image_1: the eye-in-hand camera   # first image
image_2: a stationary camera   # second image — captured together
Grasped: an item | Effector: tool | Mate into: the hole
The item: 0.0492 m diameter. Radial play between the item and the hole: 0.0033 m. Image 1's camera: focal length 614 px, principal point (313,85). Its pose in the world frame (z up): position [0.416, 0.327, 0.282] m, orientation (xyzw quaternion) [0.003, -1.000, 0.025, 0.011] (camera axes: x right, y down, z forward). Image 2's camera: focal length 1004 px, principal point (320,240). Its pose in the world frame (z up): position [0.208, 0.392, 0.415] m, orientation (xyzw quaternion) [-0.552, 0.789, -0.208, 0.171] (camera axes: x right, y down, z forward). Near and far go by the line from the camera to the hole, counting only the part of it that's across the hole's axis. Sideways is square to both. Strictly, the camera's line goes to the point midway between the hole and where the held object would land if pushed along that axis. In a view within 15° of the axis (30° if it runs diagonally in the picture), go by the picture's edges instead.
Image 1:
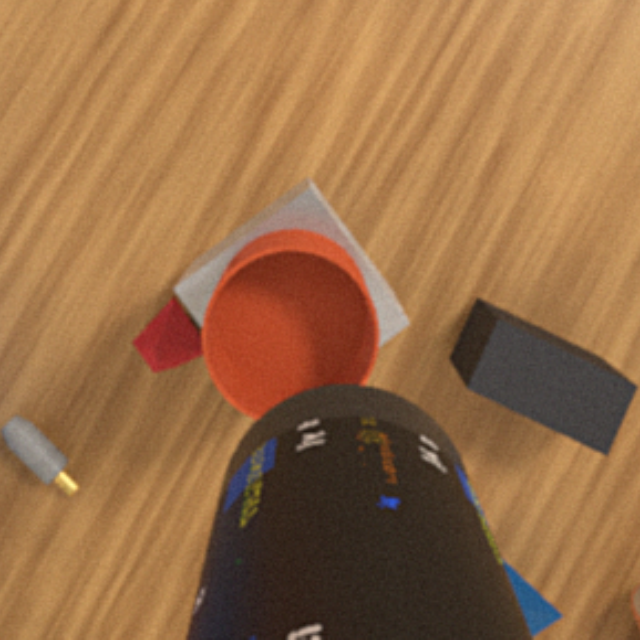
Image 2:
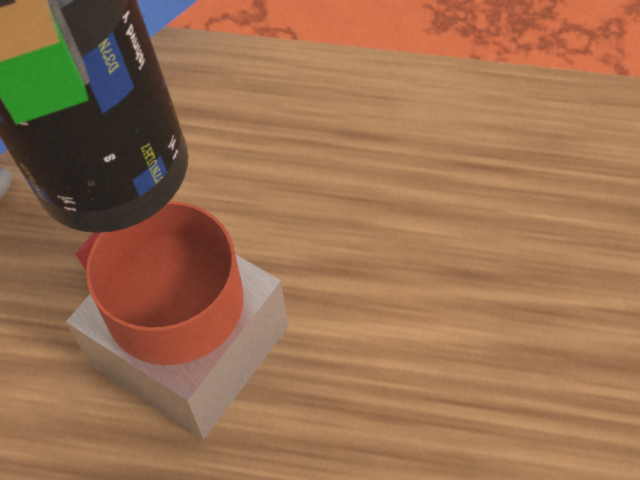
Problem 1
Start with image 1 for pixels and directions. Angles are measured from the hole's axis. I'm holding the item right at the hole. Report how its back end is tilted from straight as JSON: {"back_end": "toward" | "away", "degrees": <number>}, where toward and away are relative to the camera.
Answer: {"back_end": "away", "degrees": 3}
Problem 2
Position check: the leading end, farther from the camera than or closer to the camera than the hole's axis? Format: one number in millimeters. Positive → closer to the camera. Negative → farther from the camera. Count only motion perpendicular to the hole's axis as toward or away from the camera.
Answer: -4.5
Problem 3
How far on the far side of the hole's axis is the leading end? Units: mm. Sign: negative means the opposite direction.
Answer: 4.5
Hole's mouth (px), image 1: (291,335)
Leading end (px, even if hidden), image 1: (345,502)
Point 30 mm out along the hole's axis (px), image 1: (289,374)
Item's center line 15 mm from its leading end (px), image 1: (349,561)
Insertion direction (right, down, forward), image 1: [-0.02, 0.05, 1.00]
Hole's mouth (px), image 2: (160,263)
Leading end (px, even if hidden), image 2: (112,169)
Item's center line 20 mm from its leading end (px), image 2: (94,131)
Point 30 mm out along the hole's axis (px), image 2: (146,222)
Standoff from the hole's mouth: 81.2 mm
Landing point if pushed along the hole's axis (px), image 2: (158,291)
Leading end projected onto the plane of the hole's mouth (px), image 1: (326,347)
